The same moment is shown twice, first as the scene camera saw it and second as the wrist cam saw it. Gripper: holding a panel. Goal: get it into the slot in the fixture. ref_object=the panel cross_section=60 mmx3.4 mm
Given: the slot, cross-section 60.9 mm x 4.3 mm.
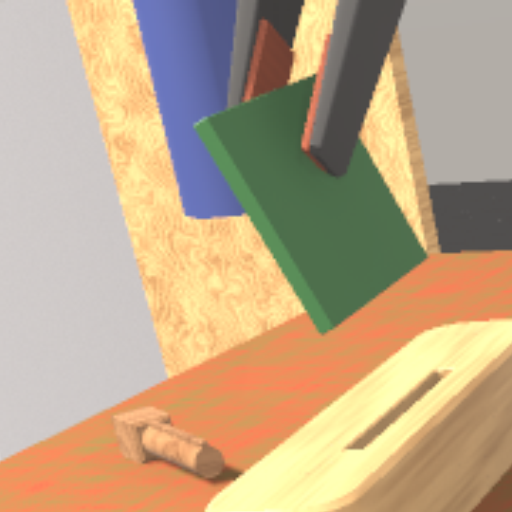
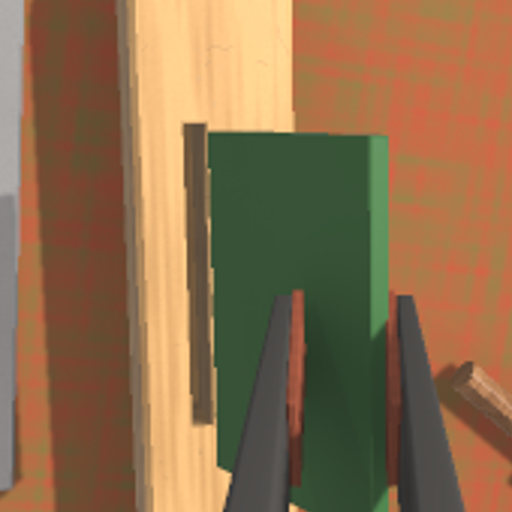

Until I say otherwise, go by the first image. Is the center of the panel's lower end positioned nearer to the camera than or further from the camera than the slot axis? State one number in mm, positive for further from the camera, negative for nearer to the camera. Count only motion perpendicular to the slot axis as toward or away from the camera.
-0.1
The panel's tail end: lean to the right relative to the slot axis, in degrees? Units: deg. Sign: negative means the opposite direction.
-20
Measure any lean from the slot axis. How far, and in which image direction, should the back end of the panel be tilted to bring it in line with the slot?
20° to the right
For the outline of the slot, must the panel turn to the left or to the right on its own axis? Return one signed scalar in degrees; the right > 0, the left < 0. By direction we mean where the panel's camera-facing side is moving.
0
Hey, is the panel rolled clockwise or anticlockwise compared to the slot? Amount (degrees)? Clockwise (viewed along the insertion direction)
0°
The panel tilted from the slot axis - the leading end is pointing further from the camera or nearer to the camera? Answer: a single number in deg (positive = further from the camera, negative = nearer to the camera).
-8
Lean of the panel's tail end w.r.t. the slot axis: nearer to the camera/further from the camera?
Further
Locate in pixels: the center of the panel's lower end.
(378, 294)
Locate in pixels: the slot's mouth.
(402, 406)
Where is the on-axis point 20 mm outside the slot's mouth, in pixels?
(383, 314)
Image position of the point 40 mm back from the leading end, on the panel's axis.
(273, 115)
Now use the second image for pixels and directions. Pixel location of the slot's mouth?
(198, 279)
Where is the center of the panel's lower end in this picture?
(220, 302)
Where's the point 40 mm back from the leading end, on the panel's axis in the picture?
(362, 340)
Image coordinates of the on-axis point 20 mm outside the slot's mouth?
(215, 298)
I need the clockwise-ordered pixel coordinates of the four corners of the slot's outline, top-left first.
(182, 124), (204, 124), (212, 425), (191, 427)
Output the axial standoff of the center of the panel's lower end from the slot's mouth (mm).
24.4 mm
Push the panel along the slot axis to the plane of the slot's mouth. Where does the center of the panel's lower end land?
(198, 278)
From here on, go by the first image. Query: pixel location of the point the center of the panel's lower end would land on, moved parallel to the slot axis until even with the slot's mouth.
(401, 406)
